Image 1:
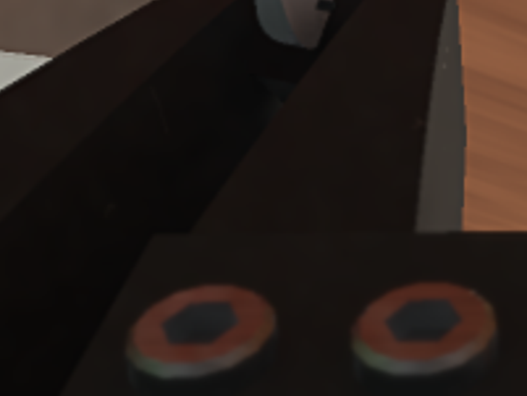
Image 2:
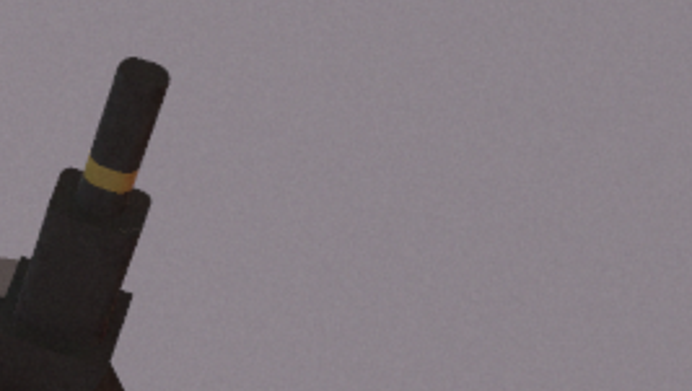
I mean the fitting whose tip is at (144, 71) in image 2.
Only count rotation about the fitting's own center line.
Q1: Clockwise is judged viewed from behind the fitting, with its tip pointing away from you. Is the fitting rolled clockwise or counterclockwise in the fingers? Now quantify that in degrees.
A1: clockwise, 15 deg
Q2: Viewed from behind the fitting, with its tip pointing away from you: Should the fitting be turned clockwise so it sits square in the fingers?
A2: no
